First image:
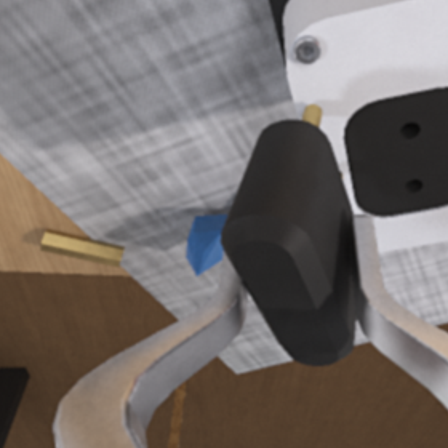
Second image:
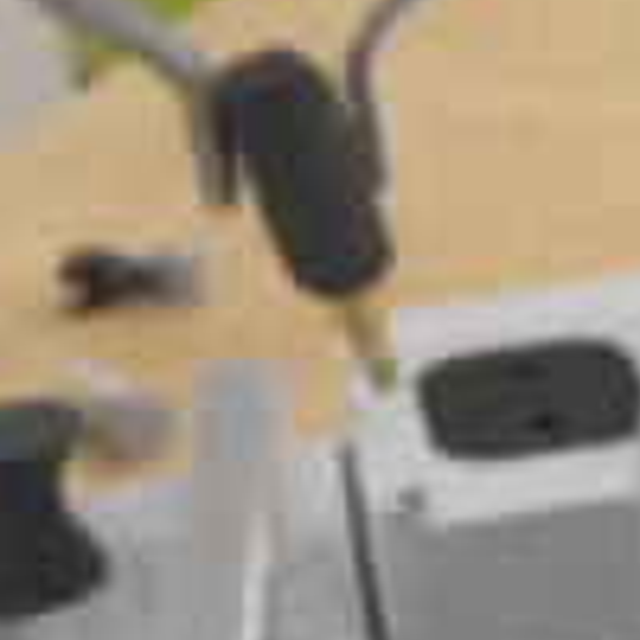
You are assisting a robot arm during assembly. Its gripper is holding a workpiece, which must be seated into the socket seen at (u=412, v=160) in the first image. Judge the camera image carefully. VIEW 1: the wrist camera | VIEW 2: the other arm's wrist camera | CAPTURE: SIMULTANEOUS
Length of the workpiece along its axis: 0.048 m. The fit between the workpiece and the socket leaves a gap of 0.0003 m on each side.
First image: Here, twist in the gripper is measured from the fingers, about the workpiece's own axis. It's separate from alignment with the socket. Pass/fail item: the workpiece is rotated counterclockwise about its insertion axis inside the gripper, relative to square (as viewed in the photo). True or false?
True
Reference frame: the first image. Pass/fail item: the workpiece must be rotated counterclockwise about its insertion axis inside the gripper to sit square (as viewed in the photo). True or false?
False
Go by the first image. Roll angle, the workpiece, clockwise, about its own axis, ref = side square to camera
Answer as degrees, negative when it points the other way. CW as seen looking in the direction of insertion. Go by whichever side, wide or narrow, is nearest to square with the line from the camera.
-25
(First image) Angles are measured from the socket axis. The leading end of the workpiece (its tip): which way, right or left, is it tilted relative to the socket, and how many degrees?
Right, 11°
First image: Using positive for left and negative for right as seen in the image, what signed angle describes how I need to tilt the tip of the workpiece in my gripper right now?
11°
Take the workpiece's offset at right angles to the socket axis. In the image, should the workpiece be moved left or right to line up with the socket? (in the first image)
Right
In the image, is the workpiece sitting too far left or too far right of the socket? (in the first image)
Left
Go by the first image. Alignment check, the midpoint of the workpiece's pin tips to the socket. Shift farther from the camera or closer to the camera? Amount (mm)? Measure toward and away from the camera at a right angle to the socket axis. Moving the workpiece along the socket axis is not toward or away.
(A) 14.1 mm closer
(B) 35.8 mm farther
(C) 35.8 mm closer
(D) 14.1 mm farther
D
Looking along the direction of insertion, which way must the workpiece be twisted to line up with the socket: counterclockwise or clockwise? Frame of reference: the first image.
clockwise
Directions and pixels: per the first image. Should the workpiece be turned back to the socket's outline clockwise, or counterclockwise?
clockwise
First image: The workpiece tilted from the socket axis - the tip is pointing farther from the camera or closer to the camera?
farther
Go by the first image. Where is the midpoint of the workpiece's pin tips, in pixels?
(324, 144)
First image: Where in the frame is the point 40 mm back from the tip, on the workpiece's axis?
(297, 274)
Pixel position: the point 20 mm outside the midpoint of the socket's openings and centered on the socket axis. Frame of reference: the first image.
(431, 215)
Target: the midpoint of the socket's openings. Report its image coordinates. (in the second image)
(533, 395)
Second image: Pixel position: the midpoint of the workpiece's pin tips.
(377, 371)
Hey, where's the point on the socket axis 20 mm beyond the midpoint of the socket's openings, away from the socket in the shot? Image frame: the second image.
(518, 263)
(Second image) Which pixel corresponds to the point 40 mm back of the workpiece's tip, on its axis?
(282, 119)
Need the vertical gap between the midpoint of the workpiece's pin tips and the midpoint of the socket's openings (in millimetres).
2.3 mm
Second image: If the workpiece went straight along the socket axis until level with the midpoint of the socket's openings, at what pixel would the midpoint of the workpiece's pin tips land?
(379, 386)
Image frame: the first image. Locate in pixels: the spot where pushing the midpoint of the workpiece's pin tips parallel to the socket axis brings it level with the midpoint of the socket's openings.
(323, 138)
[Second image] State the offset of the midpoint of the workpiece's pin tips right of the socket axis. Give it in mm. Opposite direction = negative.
-21.9
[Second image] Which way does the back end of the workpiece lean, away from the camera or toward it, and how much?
Away from the camera, 3 degrees.
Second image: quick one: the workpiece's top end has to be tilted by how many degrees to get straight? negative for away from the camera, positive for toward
+3°
